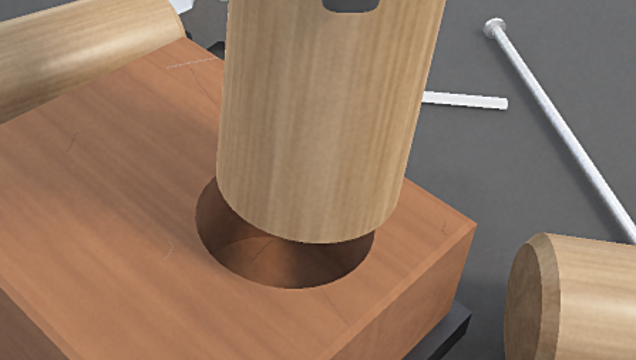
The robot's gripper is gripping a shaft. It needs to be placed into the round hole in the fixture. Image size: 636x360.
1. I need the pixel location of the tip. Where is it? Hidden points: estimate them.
(306, 185)

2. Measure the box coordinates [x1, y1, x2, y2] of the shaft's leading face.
[230, 136, 382, 242]

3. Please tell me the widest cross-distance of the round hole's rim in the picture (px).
180 px

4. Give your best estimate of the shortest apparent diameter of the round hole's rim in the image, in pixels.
130 px

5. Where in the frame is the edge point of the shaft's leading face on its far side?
(312, 138)

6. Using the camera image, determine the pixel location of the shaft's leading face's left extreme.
(230, 174)

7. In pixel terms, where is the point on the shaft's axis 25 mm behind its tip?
(329, 35)

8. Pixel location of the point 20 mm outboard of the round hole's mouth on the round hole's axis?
(299, 112)

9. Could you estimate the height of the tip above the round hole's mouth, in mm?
9 mm

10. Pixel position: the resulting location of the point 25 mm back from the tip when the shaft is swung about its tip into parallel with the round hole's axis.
(328, 37)

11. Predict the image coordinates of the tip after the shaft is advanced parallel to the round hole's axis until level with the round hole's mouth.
(299, 232)

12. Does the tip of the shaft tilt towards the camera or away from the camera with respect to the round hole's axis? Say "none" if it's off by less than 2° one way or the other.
none

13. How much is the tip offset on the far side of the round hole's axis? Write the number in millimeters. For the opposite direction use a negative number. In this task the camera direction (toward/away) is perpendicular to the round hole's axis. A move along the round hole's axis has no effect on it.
-3

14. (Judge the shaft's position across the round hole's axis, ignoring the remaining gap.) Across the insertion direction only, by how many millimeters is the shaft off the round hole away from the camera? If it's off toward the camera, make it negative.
-3 mm

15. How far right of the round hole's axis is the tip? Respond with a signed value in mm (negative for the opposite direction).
+2
